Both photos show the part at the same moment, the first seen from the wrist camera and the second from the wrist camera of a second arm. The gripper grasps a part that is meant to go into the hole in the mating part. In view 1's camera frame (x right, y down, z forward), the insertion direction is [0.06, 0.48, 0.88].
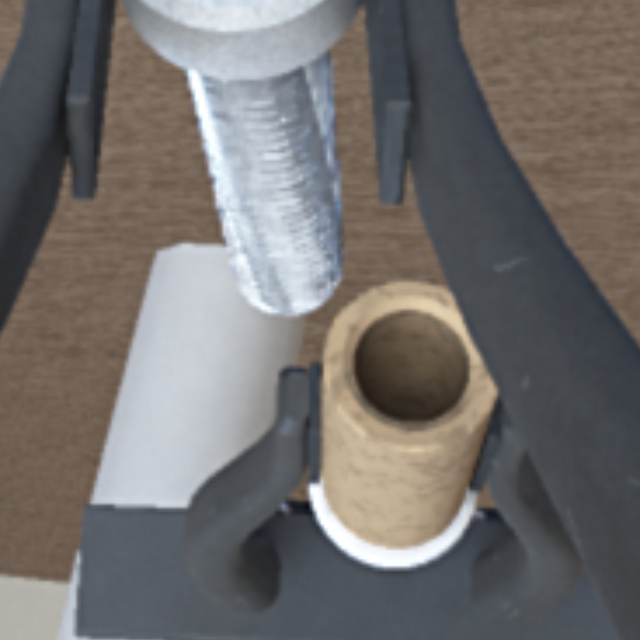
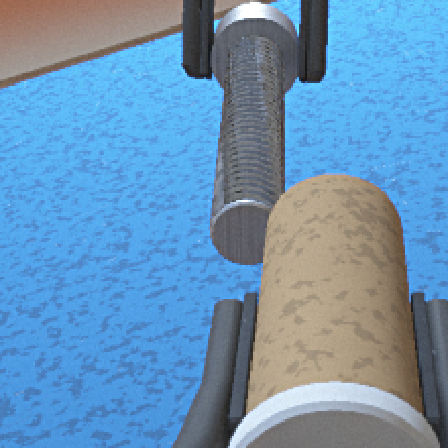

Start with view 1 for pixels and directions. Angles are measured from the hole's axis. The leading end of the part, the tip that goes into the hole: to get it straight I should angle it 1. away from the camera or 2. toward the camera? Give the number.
2
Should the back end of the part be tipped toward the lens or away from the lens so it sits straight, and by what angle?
Away from the lens, 2.1°
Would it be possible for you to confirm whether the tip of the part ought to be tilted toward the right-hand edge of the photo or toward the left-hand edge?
It ought to be tilted toward the left-hand edge.
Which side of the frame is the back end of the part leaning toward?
Left
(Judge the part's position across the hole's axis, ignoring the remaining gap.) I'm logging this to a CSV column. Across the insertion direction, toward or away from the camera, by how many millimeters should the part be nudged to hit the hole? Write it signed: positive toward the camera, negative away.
6
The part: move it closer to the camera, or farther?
Closer
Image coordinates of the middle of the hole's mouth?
(411, 362)
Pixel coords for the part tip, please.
(289, 263)
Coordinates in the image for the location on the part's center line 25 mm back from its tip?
(276, 179)
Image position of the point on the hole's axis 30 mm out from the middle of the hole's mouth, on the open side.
(427, 267)
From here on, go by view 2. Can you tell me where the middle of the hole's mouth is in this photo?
(334, 234)
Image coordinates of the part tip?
(247, 235)
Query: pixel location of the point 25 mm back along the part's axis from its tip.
(250, 160)
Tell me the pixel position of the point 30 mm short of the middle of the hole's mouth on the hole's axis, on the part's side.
(334, 146)
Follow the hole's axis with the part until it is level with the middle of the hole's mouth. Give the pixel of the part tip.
(241, 274)
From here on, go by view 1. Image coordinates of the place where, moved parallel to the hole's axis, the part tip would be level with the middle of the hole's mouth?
(290, 300)
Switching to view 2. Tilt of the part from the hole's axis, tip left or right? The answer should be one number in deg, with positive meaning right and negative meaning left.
2.4
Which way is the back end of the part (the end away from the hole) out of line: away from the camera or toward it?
Toward it
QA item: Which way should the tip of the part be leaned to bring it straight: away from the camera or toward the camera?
The tip should be leaned 1.8° toward the camera.
